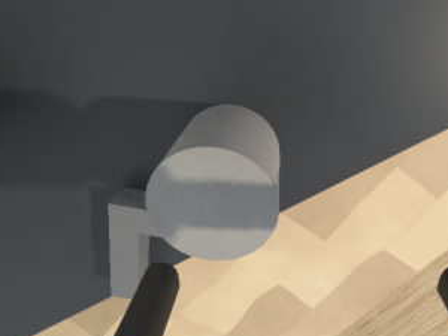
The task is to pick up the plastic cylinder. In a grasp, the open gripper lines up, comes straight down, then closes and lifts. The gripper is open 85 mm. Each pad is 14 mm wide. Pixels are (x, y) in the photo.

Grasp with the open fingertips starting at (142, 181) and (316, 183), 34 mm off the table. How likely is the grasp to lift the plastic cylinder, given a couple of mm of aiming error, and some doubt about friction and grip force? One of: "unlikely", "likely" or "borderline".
likely
